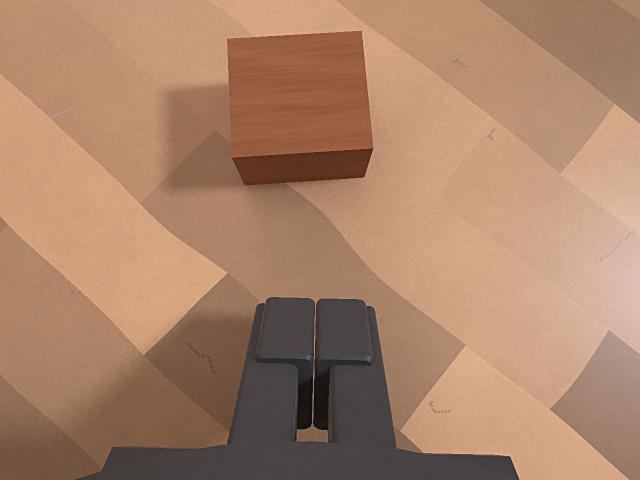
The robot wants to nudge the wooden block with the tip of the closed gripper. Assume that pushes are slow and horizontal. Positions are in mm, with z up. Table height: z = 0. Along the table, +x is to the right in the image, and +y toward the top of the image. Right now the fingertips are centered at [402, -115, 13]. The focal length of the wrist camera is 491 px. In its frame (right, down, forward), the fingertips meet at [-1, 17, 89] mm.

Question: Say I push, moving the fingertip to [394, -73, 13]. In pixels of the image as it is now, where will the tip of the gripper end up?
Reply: [274, 117]

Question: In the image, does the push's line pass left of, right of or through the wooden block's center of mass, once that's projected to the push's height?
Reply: Left of it

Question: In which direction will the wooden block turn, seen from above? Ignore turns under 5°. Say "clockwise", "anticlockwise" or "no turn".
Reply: clockwise

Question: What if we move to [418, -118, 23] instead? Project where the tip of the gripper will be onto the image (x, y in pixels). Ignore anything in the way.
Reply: [409, 352]
